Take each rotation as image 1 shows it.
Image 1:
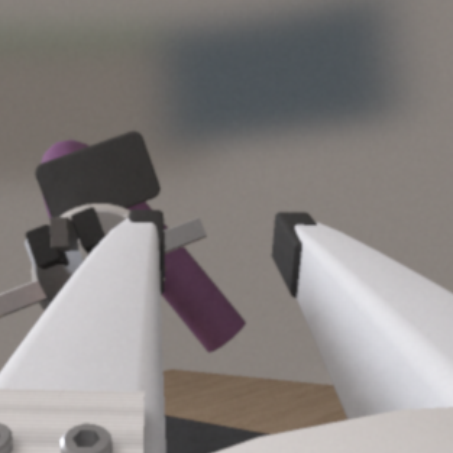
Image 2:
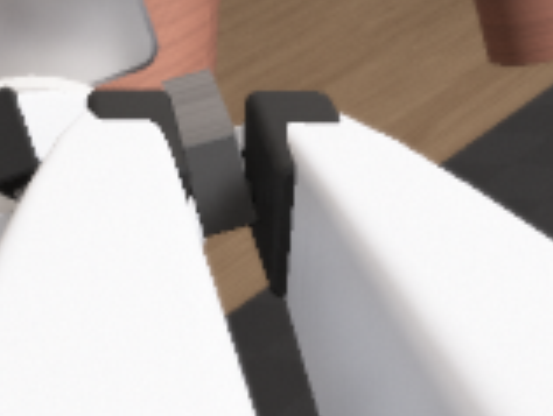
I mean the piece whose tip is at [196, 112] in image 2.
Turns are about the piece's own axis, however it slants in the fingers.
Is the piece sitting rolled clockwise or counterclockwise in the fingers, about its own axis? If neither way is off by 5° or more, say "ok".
clockwise

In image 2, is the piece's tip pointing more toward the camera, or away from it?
away
